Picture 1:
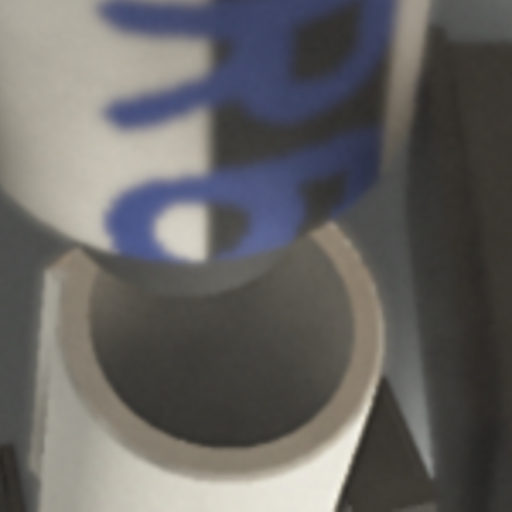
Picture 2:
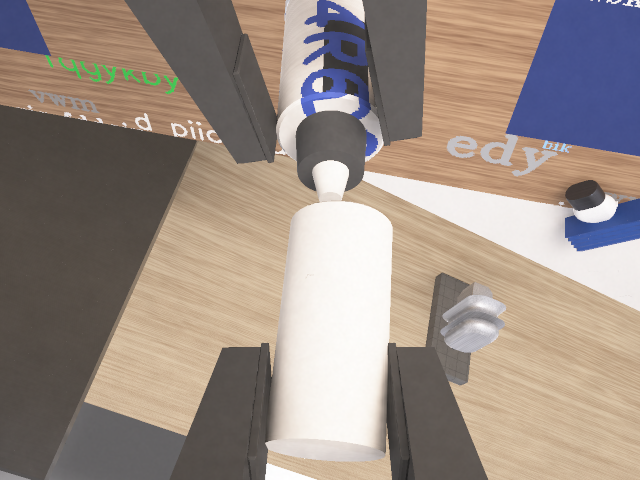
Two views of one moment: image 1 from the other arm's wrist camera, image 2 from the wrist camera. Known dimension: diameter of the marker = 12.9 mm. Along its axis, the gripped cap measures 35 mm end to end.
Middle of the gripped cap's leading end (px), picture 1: (221, 318)
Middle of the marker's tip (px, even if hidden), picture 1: (184, 256)
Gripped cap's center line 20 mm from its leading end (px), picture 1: (186, 481)
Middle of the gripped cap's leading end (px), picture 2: (341, 226)
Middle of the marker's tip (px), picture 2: (330, 199)
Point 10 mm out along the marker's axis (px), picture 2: (329, 248)
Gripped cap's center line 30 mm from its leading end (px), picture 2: (327, 413)
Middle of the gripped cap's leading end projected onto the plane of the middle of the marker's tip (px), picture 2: (341, 198)
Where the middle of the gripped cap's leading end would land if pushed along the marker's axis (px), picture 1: (223, 252)

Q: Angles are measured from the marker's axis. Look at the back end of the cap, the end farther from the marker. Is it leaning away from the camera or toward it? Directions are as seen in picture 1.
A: Away

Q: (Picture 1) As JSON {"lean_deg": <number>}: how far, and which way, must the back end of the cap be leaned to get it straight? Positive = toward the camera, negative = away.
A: {"lean_deg": 5}

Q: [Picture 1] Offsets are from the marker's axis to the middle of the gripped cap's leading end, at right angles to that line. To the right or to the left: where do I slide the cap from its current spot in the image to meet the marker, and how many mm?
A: To the left, 1.9 mm

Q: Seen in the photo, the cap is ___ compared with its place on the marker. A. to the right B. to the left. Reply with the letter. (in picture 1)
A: A

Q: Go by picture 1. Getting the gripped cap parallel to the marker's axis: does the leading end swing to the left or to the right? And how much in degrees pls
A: Left, 5°

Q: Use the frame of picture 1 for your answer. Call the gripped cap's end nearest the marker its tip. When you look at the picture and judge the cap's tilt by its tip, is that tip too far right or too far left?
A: The tip is too far right.

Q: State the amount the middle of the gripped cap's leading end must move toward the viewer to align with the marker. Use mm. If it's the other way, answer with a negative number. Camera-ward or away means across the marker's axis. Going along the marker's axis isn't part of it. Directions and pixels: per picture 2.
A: -0.2

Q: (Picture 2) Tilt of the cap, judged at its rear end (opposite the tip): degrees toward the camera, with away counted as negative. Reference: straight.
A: -6°

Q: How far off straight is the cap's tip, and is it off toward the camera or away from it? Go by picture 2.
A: 6°, toward the camera
